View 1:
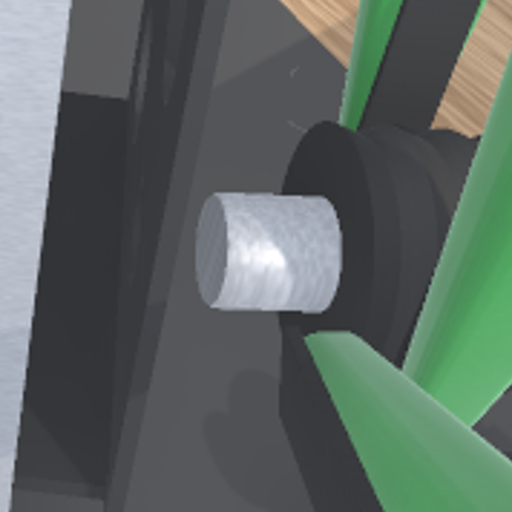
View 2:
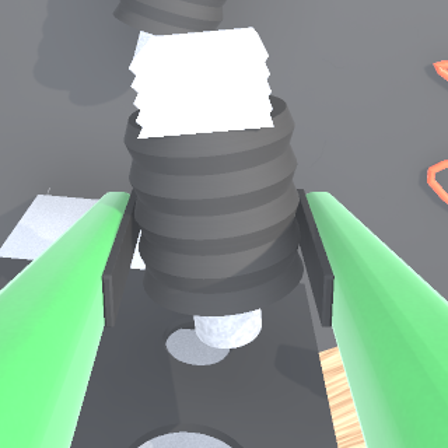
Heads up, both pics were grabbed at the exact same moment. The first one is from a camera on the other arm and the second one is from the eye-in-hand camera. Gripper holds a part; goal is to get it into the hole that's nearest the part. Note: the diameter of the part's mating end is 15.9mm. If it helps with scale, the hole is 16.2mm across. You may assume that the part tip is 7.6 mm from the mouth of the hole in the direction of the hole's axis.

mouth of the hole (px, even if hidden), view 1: (152, 235)
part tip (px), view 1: (211, 249)
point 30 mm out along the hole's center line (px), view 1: (360, 260)
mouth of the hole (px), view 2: (198, 339)
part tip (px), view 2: (228, 328)
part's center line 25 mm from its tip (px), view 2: (219, 232)
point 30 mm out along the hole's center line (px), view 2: (208, 232)
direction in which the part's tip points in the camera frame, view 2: [0.09, 0.97, 0.24]
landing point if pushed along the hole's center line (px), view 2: (225, 354)
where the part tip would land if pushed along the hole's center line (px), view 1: (156, 243)
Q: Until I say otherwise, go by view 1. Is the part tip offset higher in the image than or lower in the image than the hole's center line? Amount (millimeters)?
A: lower, 1 mm
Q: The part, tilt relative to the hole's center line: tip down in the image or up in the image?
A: down
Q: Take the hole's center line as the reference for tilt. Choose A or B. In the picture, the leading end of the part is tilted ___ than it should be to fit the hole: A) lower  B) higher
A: A
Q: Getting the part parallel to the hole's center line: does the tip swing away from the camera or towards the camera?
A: away
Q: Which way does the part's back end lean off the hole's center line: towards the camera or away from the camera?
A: away
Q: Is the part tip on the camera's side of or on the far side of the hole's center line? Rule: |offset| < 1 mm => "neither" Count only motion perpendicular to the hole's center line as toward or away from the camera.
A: camera's side
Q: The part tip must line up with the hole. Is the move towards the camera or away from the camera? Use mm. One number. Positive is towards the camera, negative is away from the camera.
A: -8
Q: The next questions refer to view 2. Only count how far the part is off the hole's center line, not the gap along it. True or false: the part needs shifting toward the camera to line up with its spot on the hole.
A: False
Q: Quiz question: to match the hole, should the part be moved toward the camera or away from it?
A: Away from it
